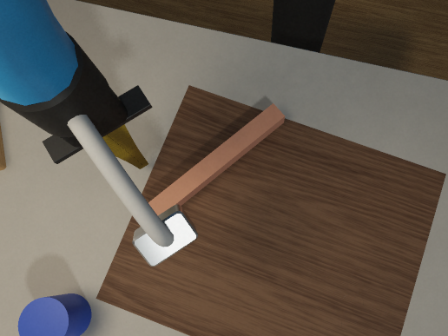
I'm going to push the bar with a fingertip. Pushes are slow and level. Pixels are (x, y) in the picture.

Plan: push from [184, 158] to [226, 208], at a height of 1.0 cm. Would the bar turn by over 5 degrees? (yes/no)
yes
